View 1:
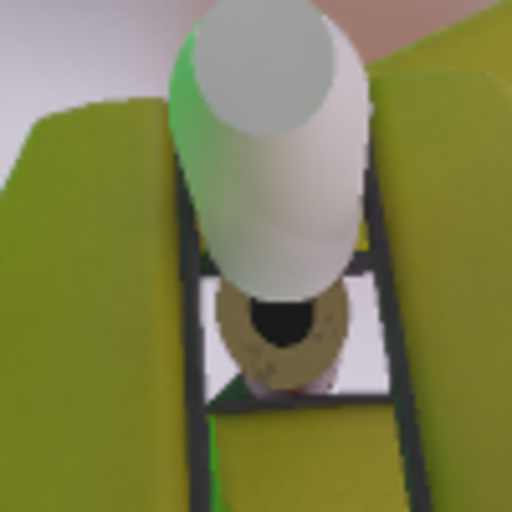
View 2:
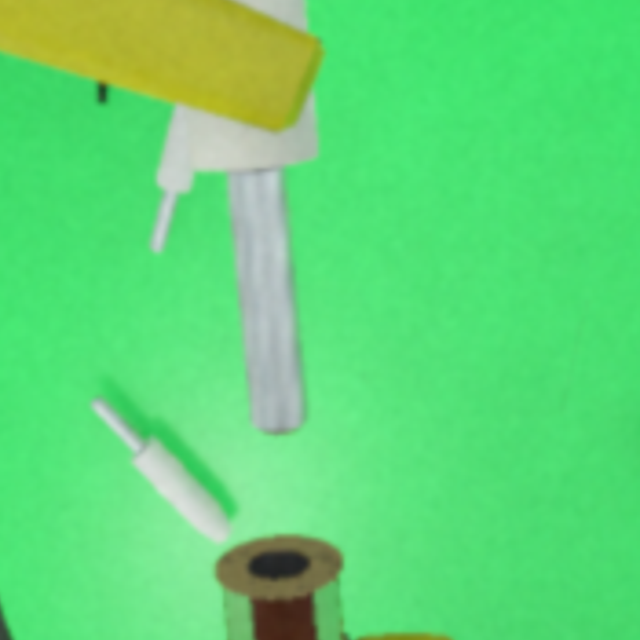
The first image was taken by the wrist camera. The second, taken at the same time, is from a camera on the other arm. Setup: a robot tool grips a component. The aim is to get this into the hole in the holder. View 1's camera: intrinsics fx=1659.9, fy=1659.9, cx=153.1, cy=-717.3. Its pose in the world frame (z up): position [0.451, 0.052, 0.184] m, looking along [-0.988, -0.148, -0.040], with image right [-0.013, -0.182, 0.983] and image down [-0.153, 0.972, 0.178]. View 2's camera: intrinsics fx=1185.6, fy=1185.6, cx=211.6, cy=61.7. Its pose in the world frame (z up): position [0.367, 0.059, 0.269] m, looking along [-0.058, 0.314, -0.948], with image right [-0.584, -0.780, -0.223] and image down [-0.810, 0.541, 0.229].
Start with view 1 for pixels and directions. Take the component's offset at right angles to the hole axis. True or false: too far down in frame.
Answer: False
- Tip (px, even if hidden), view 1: (285, 266)
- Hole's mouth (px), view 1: (282, 308)
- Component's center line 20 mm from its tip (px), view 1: (278, 203)
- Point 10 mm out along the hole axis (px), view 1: (279, 284)
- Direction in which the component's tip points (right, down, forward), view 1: [0.08, 0.62, 0.78]
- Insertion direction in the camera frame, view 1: [0.08, 0.62, 0.78]
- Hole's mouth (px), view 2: (278, 565)
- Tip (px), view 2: (280, 428)
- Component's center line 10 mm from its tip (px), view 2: (266, 279)
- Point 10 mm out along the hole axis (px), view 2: (264, 419)
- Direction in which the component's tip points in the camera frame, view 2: [0.10, 0.99, 0.05]
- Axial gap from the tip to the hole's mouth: 9 mm
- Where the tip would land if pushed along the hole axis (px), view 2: (294, 567)
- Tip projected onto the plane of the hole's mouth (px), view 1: (287, 289)
